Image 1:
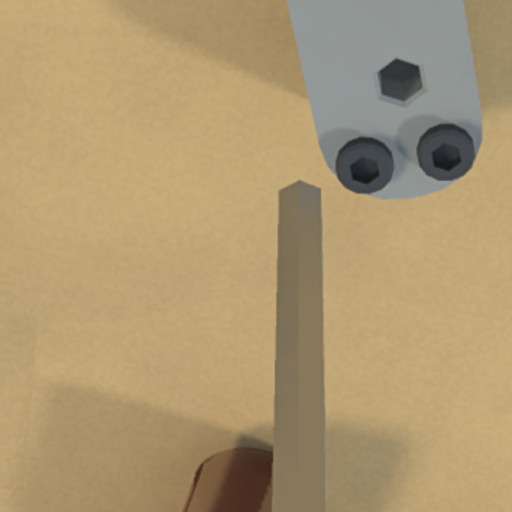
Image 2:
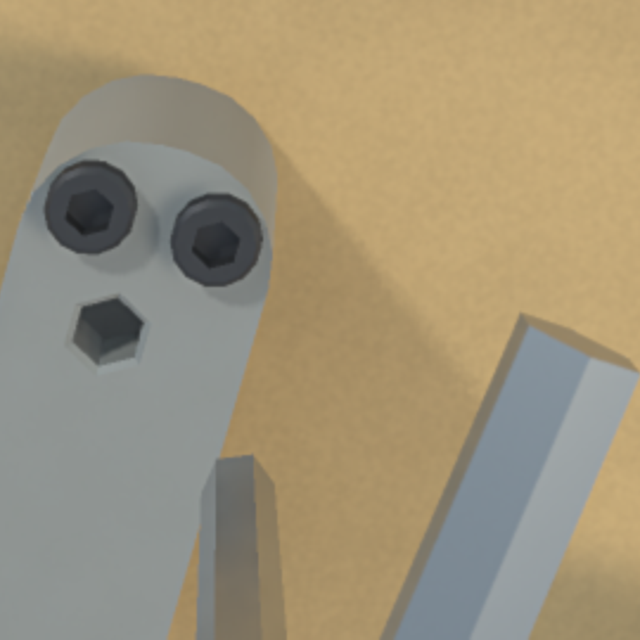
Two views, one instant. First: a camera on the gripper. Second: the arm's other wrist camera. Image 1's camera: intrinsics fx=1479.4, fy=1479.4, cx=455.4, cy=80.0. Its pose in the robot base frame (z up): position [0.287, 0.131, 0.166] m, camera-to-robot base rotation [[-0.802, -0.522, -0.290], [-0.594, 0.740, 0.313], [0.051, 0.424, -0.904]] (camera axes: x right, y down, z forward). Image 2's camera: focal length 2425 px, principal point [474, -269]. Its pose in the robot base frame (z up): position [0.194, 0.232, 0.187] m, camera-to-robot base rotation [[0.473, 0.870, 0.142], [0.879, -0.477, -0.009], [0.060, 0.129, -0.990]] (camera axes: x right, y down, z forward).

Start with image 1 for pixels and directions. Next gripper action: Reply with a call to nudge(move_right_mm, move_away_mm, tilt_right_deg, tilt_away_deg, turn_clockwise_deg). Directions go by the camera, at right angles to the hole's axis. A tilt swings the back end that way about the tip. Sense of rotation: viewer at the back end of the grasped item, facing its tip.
nudge(10.0, -2.8, -2, -10, -9)
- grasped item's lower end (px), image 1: [300, 196]
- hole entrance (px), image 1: [400, 81]
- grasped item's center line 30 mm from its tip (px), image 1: [300, 432]
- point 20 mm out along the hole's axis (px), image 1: [403, 168]
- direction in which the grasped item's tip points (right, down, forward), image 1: [-0.08, -0.58, 0.81]
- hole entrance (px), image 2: [107, 334]
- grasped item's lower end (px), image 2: [237, 487]
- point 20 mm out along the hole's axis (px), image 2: [79, 451]
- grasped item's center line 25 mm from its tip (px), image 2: [240, 610]
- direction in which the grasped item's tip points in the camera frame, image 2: [-0.10, 0.05, 0.99]
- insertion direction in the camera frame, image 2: [-0.06, -0.13, 0.99]
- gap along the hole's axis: 21.0 mm
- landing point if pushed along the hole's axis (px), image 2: [248, 360]
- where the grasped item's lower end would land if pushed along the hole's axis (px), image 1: [308, 102]

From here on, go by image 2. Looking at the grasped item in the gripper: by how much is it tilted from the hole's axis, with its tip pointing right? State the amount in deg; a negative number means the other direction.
-1

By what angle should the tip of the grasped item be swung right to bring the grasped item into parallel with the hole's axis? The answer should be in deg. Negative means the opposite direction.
1
